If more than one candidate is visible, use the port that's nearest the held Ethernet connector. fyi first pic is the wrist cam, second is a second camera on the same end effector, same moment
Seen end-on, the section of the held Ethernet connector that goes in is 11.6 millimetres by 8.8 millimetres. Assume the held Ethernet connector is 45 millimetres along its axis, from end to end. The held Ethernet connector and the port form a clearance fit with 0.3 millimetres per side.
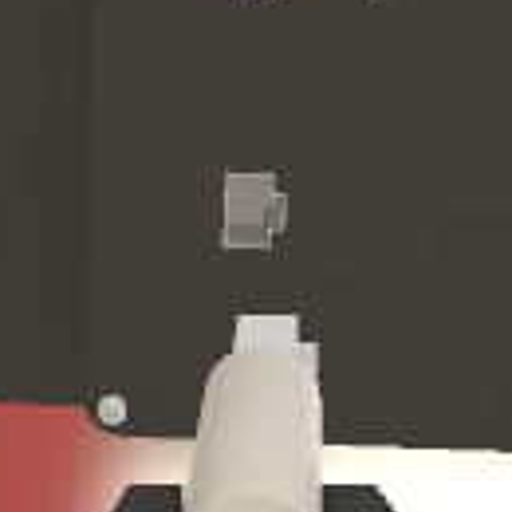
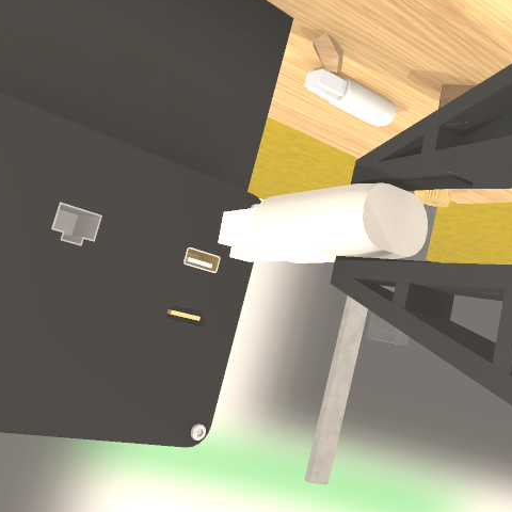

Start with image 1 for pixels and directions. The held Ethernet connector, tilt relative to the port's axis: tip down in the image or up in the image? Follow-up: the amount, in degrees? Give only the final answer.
4° up
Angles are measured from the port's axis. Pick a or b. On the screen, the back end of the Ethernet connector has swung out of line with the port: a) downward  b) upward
a
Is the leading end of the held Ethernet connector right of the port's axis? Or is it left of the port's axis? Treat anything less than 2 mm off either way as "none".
none
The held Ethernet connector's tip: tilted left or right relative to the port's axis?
Right
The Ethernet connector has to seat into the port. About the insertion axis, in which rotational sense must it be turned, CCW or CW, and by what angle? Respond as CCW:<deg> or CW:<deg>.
CW:2
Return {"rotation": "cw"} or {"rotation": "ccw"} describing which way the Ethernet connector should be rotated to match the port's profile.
{"rotation": "cw"}
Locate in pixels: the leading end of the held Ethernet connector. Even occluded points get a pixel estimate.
[267, 361]
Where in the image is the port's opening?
[248, 210]
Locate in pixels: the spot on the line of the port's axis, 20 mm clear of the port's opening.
[252, 241]
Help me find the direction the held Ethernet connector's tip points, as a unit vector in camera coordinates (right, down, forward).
[0.09, -0.29, 0.95]
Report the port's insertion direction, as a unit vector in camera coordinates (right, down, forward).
[0.00, -0.22, 0.97]
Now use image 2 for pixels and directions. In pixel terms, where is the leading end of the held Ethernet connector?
[243, 234]
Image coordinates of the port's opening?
[77, 222]
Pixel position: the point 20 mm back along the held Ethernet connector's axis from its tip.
[302, 228]
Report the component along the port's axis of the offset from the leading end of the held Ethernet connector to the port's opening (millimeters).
78.1
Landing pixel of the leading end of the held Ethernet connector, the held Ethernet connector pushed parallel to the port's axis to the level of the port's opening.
[81, 221]
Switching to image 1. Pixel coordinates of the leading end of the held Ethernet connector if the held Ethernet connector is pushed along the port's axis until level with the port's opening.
[245, 204]
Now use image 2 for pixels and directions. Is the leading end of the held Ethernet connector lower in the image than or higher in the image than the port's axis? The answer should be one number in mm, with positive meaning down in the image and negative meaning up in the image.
-0.3
